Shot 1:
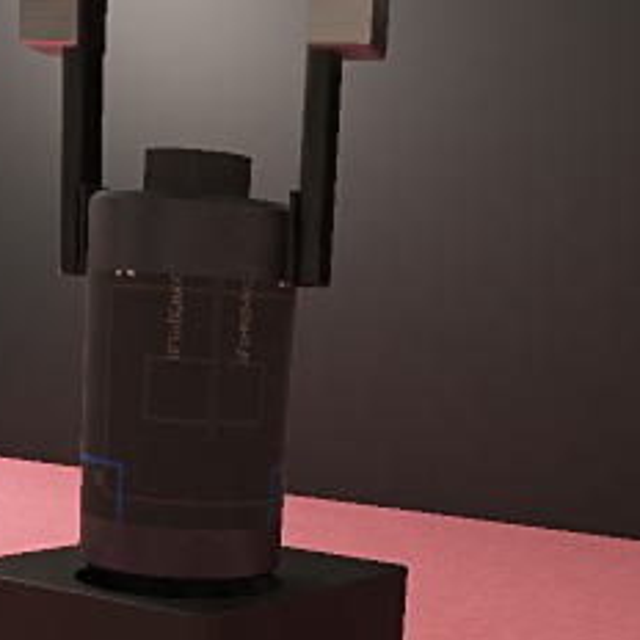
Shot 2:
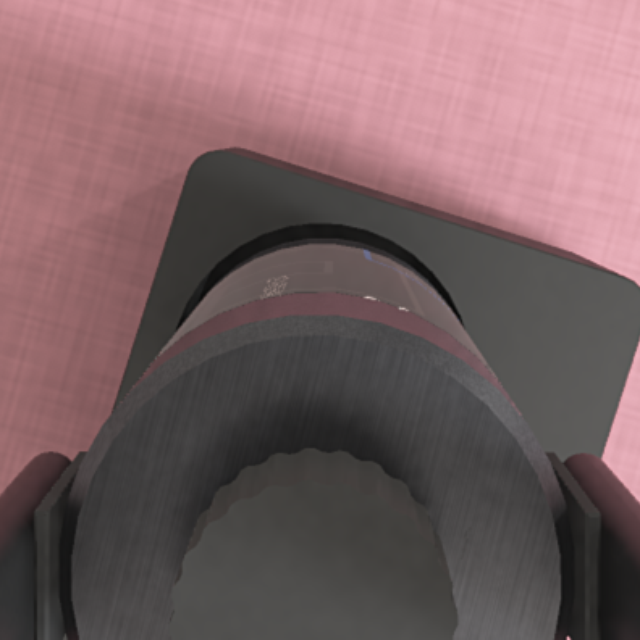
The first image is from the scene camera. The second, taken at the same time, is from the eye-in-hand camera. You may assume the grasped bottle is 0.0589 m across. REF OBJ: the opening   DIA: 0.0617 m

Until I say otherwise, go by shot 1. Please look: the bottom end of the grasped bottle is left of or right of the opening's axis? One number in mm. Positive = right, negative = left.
-0.1

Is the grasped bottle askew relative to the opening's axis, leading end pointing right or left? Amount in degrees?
left, 1°

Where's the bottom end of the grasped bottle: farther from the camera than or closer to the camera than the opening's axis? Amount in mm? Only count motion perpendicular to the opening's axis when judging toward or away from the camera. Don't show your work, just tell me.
farther, 1.3 mm

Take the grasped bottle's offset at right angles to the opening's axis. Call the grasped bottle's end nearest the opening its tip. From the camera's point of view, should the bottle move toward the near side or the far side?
Toward the near side.
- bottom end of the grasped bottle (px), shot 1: (179, 565)
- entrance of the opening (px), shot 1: (179, 578)
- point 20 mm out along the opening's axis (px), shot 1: (181, 510)
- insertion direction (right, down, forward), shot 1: [-0.05, 0.97, 0.24]
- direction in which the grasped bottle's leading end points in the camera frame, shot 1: [-0.07, 0.97, 0.24]
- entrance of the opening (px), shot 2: (320, 373)
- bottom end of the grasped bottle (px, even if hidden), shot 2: (323, 383)
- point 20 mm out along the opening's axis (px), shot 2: (321, 395)
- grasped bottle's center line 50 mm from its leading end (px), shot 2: (320, 450)
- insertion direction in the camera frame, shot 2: [0.01, -0.01, 1.00]
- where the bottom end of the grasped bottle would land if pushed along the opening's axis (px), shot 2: (323, 379)
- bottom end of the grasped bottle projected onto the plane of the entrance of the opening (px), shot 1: (179, 577)

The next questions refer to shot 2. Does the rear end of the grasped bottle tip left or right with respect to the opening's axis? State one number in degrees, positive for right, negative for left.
-1
